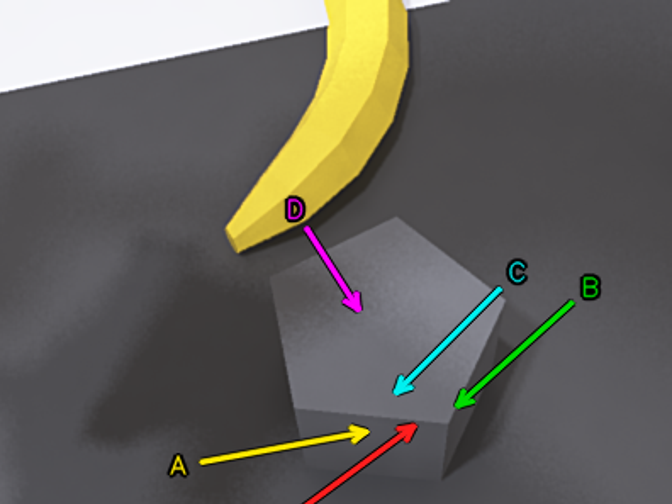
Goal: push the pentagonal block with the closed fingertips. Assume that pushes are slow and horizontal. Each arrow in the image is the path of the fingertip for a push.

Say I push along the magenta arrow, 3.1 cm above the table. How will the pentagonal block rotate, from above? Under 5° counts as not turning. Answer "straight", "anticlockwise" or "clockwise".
straight
